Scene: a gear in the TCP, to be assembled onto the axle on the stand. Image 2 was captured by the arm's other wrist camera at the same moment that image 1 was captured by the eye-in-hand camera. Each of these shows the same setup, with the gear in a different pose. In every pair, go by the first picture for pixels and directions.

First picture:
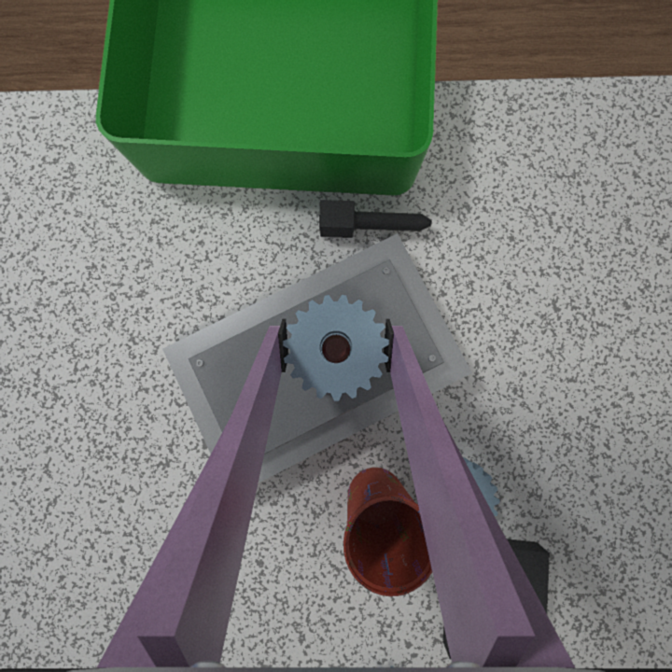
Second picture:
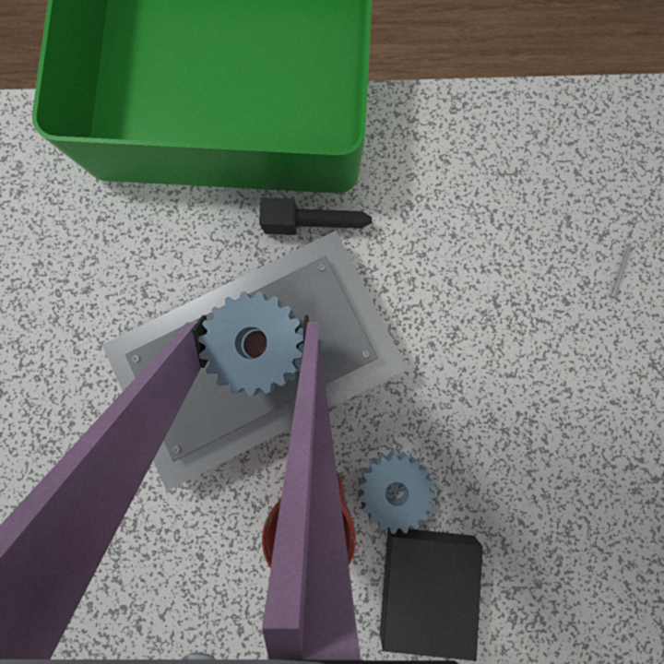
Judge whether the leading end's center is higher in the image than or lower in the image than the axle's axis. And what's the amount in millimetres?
0 mm
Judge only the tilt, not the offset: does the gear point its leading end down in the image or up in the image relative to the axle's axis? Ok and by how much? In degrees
0°
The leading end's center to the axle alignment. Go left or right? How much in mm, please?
0 mm
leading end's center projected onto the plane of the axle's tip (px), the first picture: [336, 348]
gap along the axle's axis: 1 mm

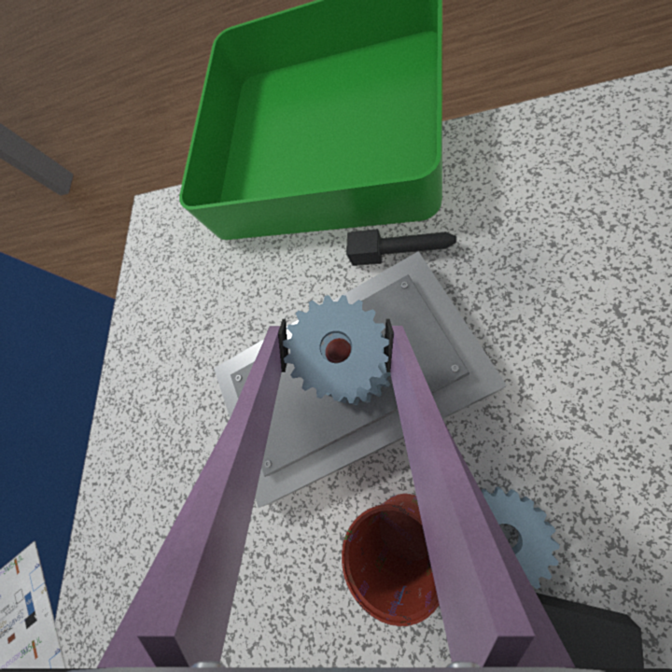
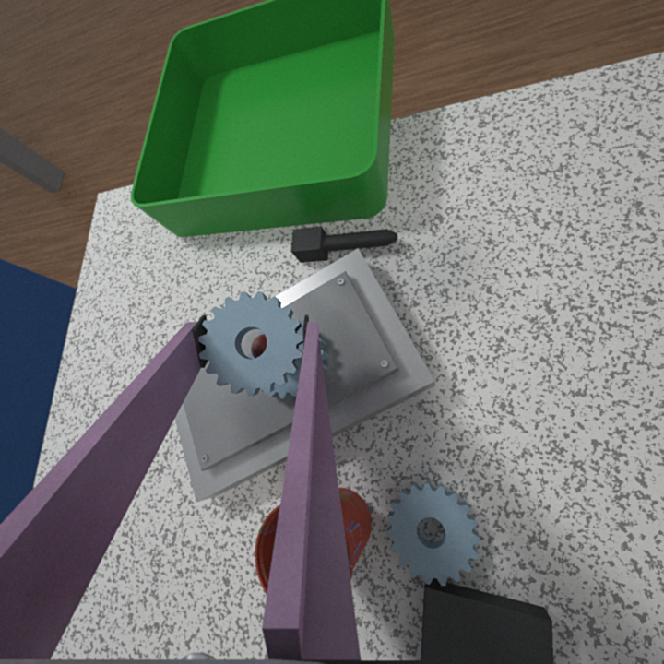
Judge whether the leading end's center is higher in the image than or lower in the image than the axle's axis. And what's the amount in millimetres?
1 mm lower
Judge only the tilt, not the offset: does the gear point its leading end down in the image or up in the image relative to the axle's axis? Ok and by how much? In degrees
11° up
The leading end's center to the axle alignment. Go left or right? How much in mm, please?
2 mm left
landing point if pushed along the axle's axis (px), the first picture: [340, 352]
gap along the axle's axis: 8 mm

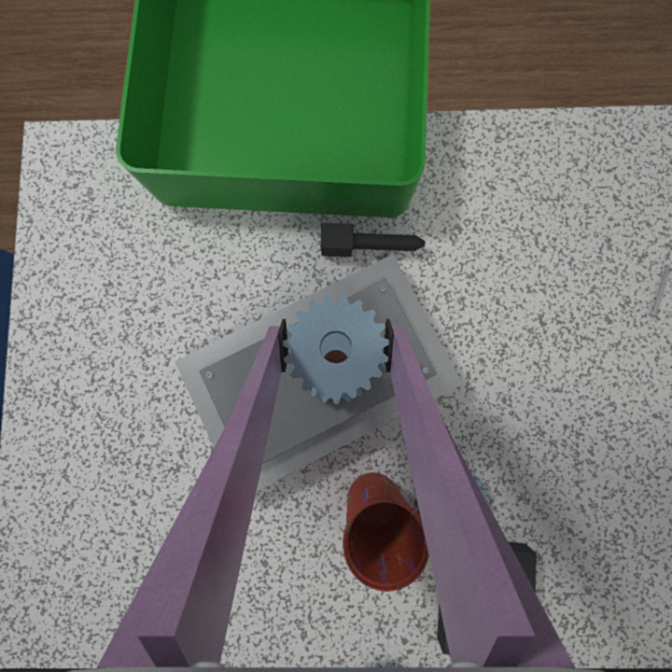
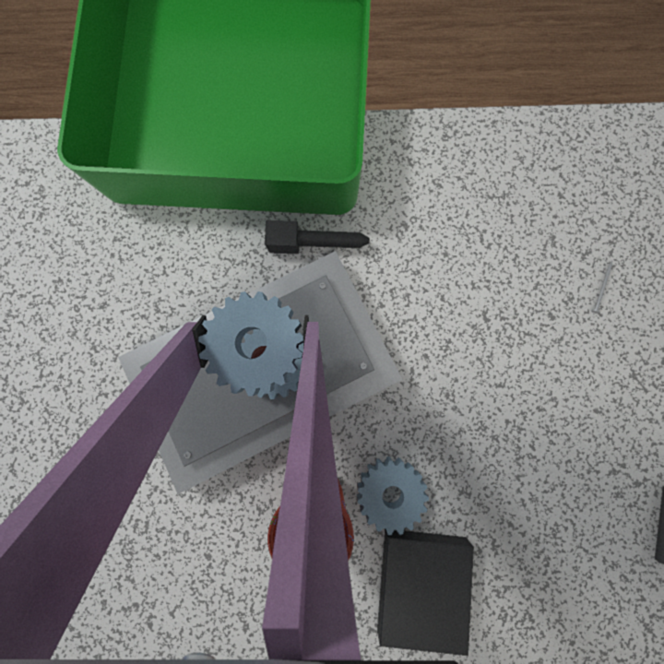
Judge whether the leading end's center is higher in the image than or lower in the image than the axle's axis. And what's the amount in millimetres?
6 mm higher
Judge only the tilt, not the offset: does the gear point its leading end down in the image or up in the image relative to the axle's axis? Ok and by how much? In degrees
1° up
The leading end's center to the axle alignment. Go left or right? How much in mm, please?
0 mm
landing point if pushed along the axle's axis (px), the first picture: [336, 350]
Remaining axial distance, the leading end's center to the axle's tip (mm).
Unclear from this far: probably 7 to 25 mm. A closer look would help.

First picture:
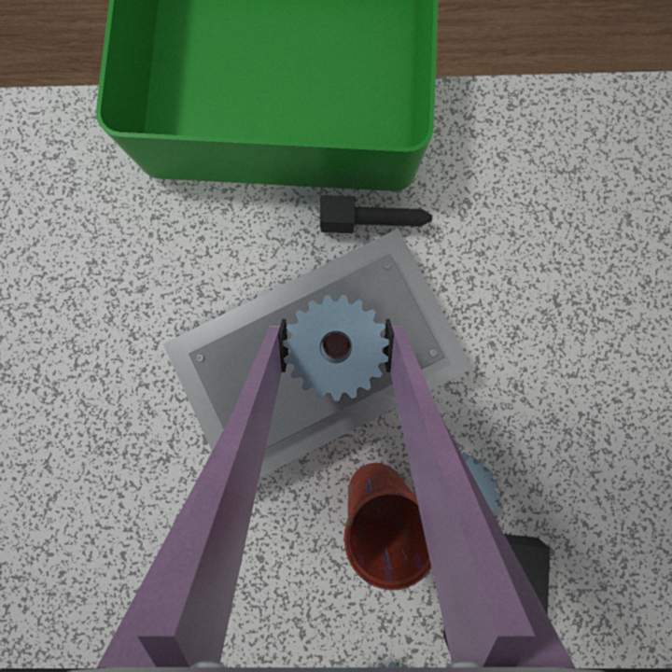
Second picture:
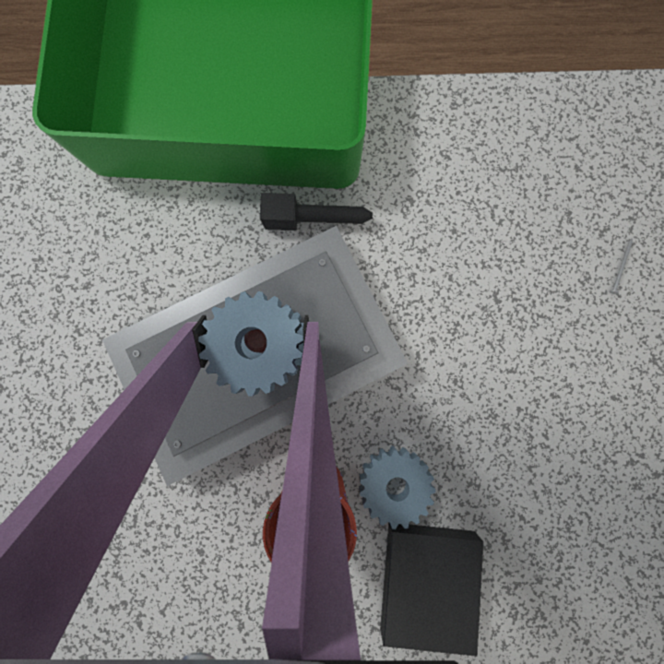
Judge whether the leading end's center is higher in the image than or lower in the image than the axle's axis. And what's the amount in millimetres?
3 mm lower
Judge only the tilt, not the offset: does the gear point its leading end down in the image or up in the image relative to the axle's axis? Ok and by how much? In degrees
0°
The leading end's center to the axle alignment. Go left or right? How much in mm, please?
0 mm
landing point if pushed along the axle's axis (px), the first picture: [336, 348]
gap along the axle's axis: 0 mm

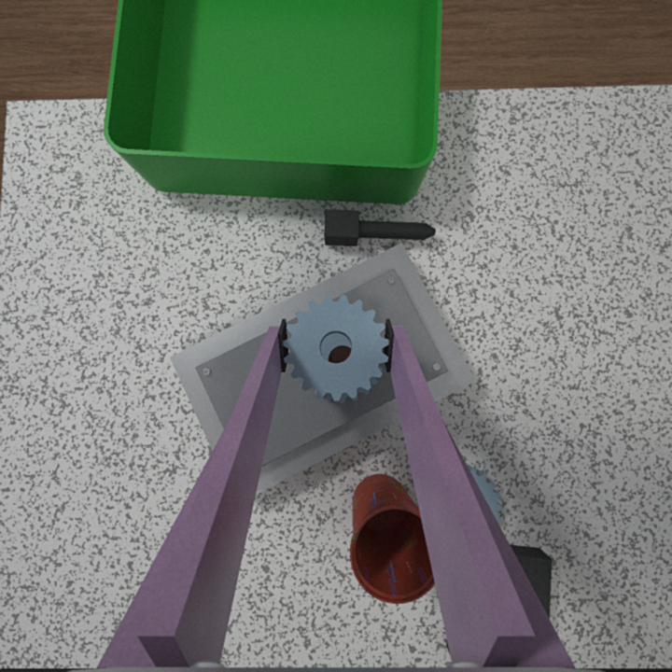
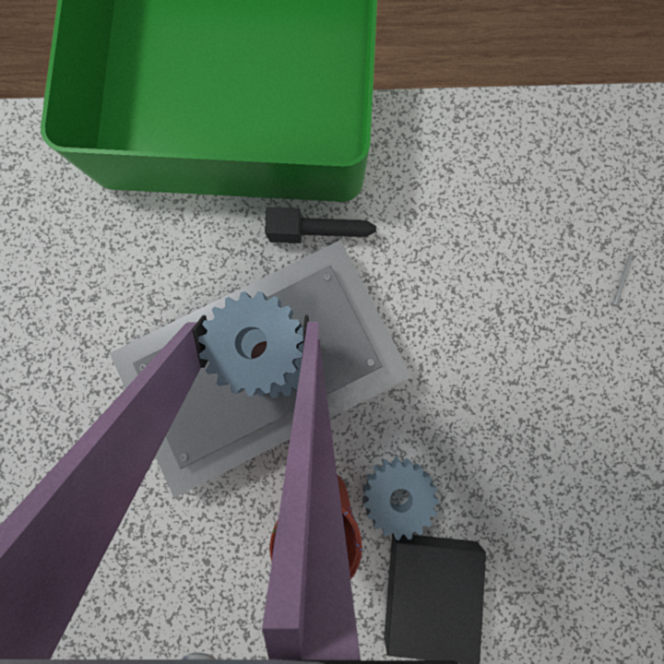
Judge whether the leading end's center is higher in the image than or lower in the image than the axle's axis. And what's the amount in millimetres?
5 mm higher
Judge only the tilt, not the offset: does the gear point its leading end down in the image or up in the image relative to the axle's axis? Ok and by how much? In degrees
0°
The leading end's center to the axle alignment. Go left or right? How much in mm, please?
3 mm right
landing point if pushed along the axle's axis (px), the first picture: [336, 348]
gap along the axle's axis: 3 mm

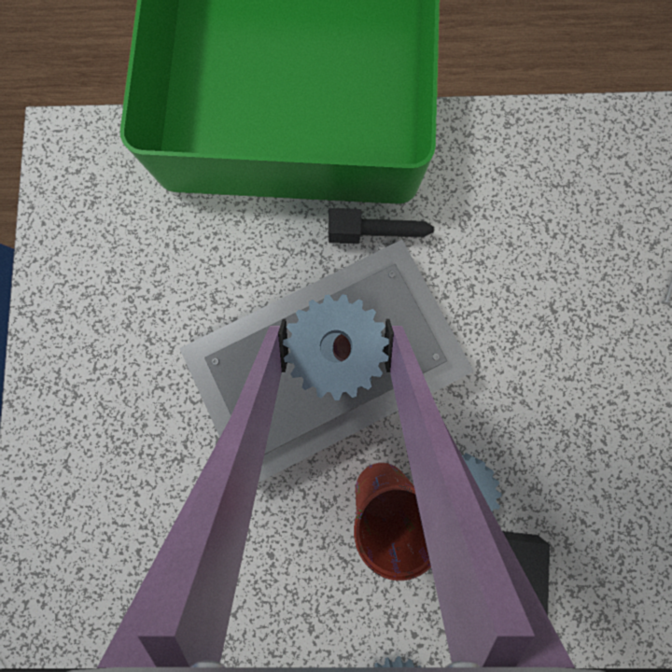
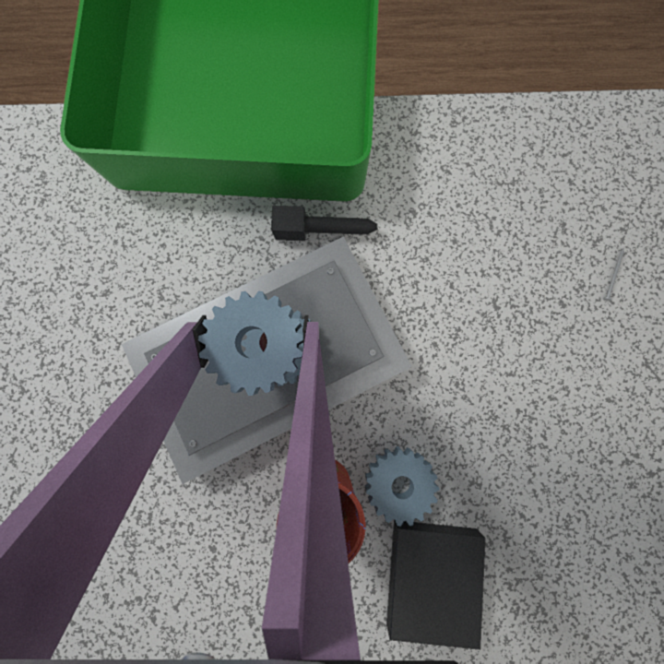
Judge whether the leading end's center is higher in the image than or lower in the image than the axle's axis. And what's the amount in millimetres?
2 mm lower
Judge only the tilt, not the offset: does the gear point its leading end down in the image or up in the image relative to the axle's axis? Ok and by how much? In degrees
0°
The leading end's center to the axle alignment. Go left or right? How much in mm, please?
5 mm right
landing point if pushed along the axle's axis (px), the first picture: [335, 350]
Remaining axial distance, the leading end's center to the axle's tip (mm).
Unclear from this far: probably 1 to 20 mm. A closer look would help.
